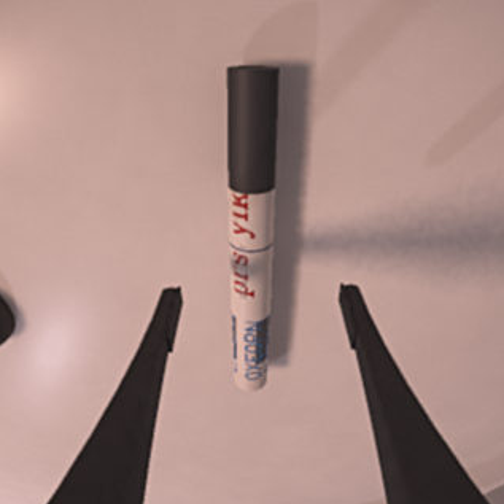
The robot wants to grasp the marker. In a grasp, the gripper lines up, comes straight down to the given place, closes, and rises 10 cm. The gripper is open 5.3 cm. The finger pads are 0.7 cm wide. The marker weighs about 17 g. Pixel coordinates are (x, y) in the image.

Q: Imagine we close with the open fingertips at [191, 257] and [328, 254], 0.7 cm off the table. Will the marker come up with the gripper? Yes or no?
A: Yes
